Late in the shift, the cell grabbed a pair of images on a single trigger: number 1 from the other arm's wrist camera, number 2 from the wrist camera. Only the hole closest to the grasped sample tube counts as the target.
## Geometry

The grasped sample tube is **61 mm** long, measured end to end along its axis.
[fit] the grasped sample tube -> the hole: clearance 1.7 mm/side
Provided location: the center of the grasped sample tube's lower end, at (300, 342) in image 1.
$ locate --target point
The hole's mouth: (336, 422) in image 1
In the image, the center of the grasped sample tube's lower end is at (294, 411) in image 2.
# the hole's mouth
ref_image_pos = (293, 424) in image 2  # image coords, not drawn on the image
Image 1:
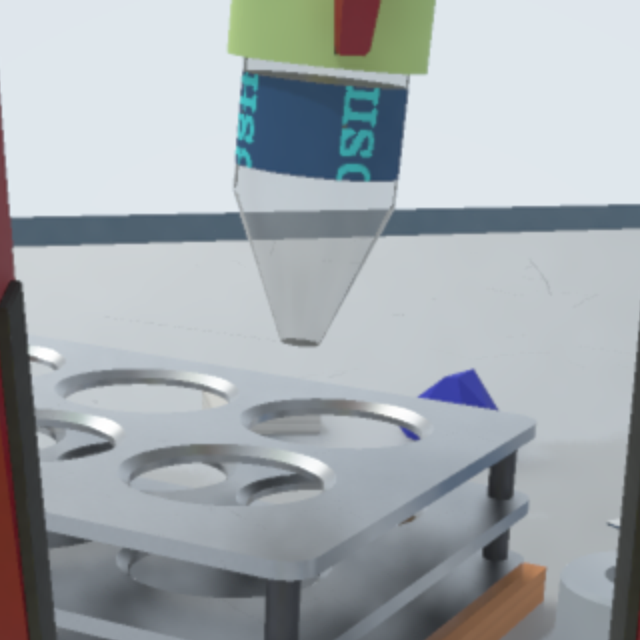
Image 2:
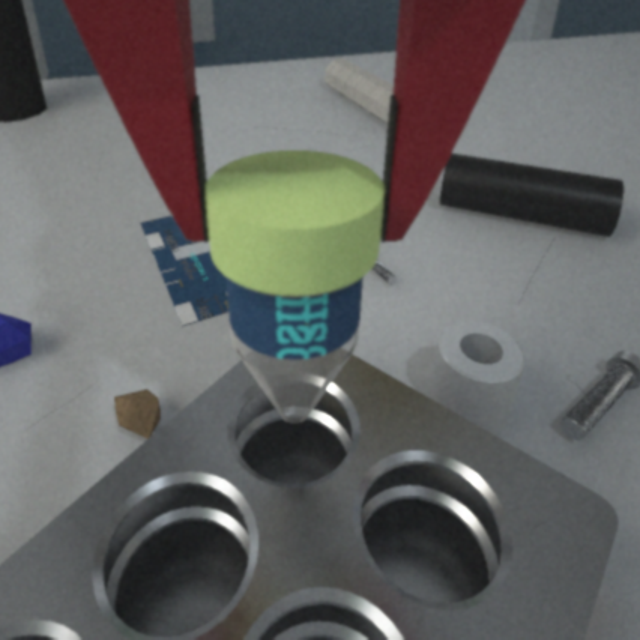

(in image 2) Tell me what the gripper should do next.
Tilt the grasped sample tube's top 3° nearer to the camera, pivoting on its bottom. Move the grasped sample tube 7.3 mm further from the camera. Then push it straight in.
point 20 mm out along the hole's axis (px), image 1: (341, 312)
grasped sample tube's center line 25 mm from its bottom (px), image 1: (314, 198)
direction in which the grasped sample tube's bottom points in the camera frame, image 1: [-0.10, 0.94, 0.33]
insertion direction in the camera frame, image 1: [-0.05, 0.94, 0.34]
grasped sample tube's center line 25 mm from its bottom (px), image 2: (294, 330)
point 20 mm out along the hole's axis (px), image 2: (293, 371)
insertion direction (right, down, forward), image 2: [0.00, 0.87, 0.50]
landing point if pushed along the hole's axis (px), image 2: (294, 449)
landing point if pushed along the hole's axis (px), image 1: (296, 422)
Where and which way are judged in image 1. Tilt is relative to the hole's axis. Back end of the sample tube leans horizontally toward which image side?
Right
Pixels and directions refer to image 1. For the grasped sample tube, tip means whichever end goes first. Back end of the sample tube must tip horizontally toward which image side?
Left
